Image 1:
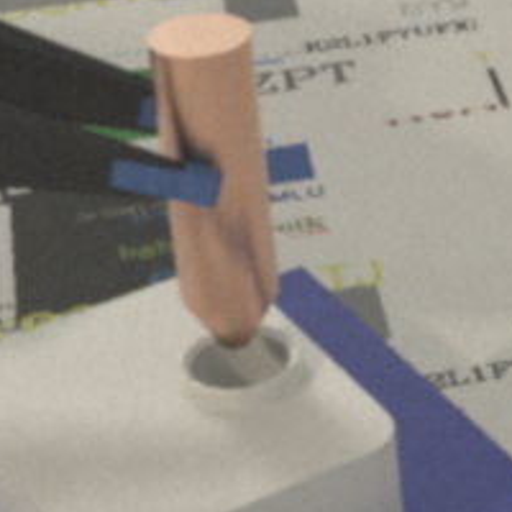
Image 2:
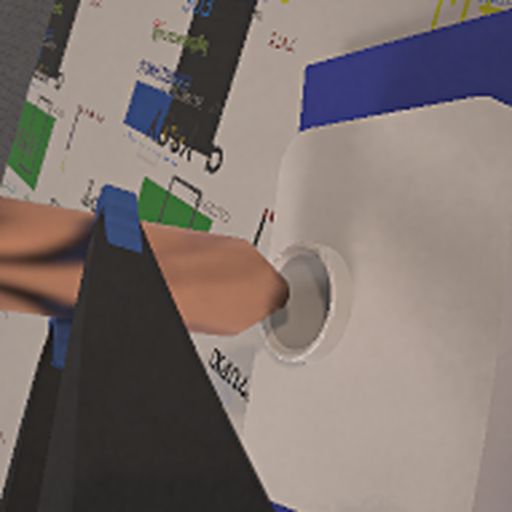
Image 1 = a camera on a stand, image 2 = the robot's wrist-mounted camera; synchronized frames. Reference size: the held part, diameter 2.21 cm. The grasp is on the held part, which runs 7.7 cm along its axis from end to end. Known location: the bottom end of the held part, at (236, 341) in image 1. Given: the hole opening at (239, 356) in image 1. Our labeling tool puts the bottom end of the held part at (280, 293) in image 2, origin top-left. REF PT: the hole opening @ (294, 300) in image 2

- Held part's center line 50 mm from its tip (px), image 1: (212, 147)
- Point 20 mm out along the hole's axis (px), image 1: (229, 283)
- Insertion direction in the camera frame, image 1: [0.01, 0.89, 0.46]
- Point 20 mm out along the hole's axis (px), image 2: (225, 289)
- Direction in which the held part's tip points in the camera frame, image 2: [0.91, 0.16, 0.38]
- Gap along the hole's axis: 5 mm
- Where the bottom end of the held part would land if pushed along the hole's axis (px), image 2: (296, 296)
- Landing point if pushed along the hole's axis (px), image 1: (238, 359)
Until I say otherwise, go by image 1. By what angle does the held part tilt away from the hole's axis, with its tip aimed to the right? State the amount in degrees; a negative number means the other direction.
-1
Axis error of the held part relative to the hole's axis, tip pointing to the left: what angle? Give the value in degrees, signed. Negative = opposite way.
+1
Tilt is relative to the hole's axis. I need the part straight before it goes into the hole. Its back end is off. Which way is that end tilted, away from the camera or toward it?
Away from the camera.
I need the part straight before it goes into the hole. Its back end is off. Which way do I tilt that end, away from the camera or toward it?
Toward the camera.
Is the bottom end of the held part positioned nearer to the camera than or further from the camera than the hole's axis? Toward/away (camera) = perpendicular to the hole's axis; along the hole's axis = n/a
Nearer
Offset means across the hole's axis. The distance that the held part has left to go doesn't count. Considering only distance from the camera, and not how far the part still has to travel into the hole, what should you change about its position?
Move it farther from the camera
